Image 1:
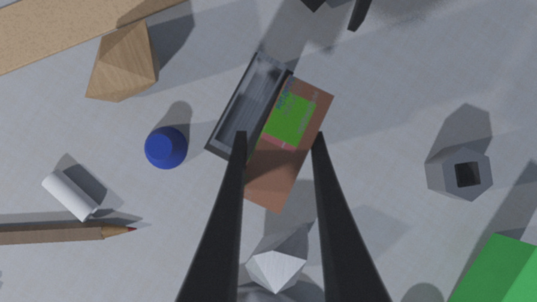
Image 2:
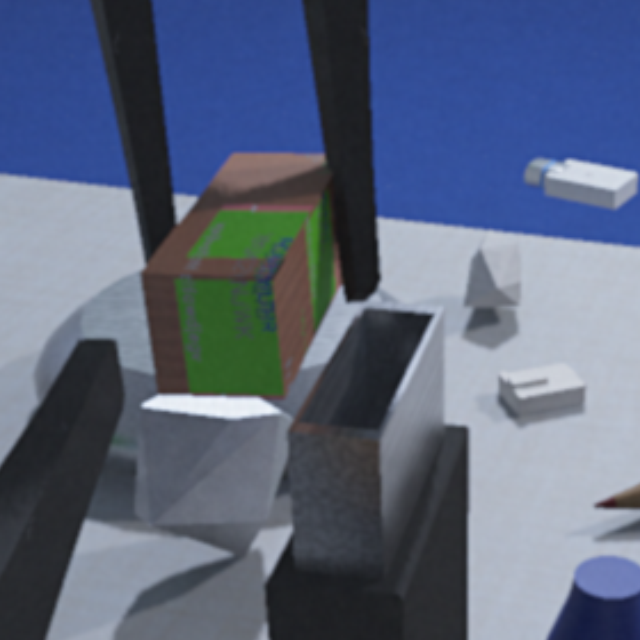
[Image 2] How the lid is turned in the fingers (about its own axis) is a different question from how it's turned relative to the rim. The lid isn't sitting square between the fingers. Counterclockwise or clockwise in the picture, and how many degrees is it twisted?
Clockwise, 25°

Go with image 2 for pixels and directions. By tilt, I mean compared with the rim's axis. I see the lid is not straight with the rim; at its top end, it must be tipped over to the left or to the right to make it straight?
It must be tipped to the right.

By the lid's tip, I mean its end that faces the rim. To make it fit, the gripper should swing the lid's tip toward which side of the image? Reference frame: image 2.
Left

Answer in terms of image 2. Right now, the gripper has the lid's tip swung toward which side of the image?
Right

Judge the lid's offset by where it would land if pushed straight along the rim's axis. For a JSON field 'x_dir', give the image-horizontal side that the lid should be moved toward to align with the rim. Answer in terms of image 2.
right

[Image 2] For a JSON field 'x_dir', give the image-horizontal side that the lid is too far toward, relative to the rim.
left

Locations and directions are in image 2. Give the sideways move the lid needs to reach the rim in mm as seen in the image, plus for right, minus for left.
+16.4 mm

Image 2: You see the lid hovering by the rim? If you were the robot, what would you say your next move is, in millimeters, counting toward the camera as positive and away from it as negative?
+14.2 mm

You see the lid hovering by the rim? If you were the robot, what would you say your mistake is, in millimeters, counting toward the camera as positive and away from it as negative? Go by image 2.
-14.2 mm

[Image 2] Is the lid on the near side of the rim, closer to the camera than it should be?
No

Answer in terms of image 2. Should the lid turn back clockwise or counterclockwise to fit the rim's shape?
clockwise

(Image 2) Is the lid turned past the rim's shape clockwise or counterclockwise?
counterclockwise

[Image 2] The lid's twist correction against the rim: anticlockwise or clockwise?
The twist correction is clockwise.
